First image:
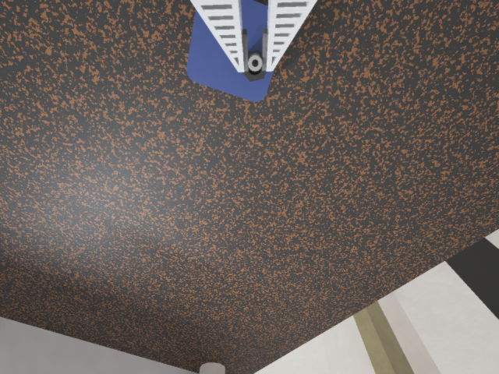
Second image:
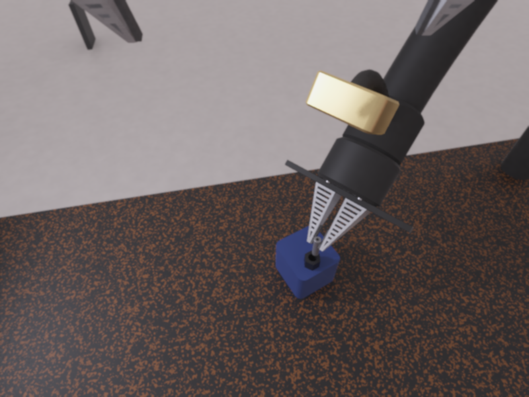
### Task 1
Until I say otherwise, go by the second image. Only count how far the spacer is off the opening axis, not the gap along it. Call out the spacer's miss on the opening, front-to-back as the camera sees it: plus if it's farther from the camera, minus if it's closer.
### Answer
+3.2 mm
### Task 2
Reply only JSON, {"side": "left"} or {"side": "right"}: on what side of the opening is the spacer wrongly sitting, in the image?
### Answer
{"side": "right"}
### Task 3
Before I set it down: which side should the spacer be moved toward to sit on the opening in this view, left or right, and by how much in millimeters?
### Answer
Left, 1.8 millimeters
